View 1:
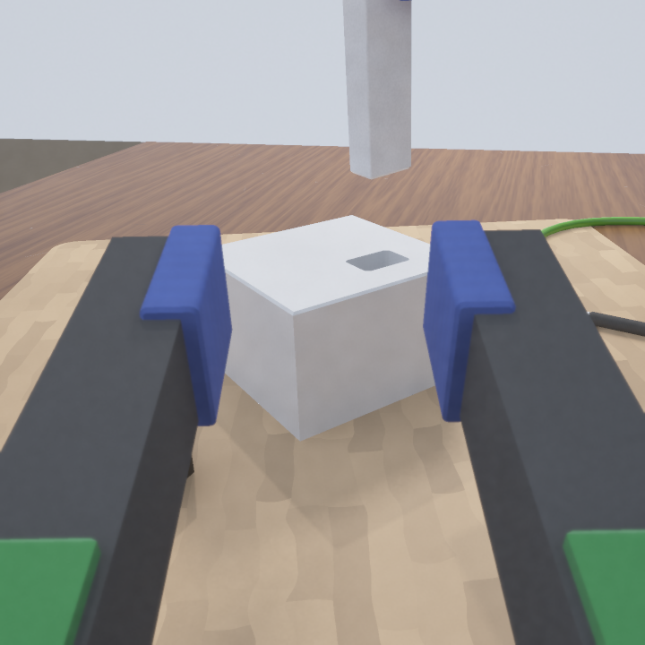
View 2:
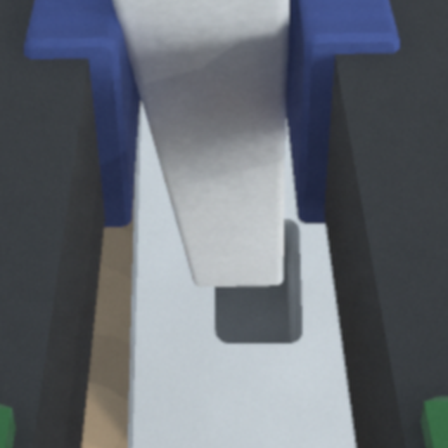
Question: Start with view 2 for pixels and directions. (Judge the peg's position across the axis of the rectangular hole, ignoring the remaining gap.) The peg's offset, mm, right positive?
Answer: -4.7 mm

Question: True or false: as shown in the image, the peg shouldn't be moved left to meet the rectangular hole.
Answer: True

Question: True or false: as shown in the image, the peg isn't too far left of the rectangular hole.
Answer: False

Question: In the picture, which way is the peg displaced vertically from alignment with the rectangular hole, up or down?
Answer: Up

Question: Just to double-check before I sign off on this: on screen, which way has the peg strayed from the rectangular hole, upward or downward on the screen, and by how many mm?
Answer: Upward, 2.1 mm

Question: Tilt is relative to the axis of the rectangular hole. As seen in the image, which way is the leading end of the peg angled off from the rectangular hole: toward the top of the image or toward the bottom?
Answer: bottom

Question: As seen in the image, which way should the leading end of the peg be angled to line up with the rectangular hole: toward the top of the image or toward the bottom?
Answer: top

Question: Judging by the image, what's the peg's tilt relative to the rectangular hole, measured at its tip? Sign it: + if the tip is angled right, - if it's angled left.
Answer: 3°
